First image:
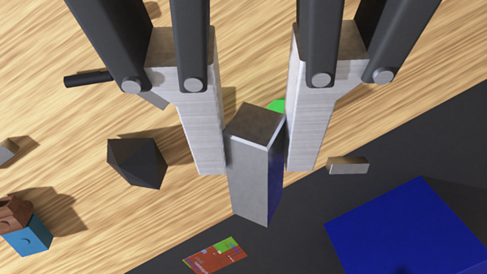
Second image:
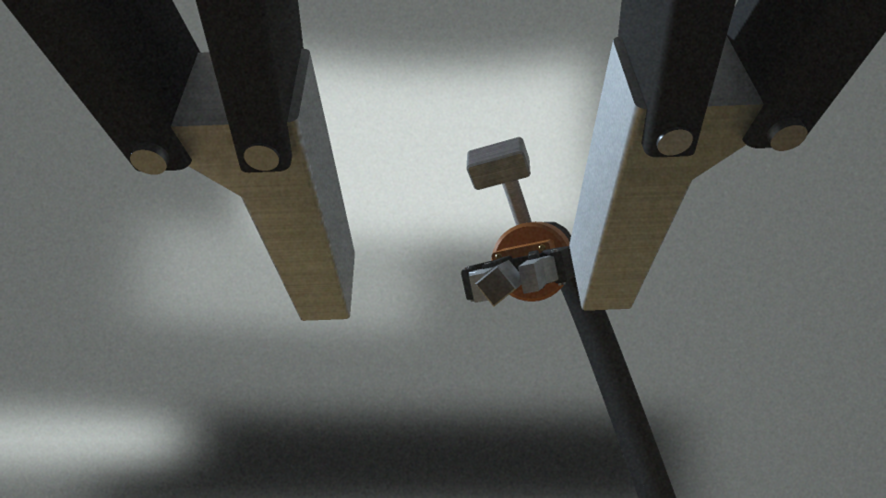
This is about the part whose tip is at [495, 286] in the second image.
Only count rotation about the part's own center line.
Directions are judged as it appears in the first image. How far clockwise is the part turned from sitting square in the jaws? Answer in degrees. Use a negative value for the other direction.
28
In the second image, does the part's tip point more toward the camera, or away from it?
Toward
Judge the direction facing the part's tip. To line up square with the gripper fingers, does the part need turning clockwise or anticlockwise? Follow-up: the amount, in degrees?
28° clockwise
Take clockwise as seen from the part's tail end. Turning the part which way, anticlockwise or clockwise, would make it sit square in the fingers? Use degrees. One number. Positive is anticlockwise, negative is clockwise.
28
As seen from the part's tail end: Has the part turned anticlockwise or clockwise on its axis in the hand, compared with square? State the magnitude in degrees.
28° clockwise
